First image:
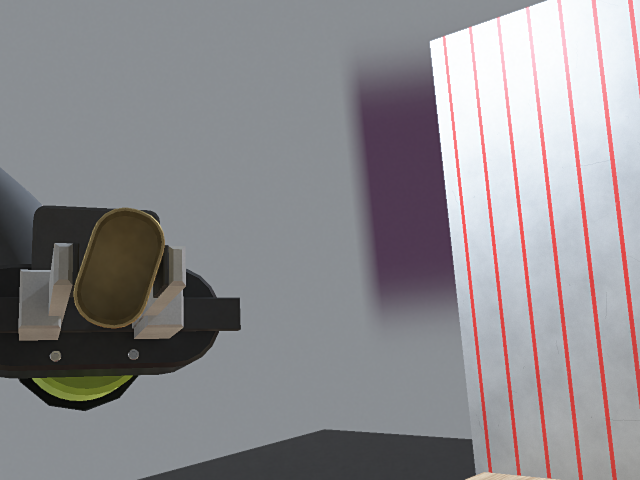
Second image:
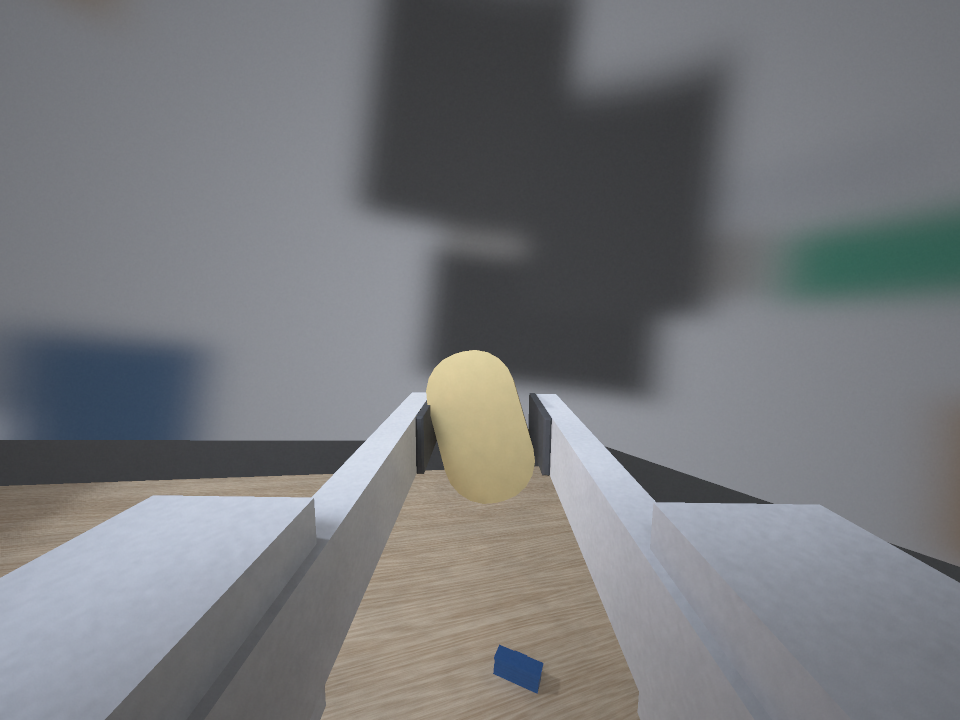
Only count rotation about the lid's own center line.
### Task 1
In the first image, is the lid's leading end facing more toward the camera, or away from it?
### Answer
toward
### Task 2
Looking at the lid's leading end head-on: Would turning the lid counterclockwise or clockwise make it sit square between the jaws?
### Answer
counterclockwise
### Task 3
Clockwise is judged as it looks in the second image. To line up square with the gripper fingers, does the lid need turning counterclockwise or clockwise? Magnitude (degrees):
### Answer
clockwise, 16°
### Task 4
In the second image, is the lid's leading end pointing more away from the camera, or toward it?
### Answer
away
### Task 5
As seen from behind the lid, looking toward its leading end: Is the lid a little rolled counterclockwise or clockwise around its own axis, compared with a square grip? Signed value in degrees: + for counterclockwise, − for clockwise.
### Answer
+16
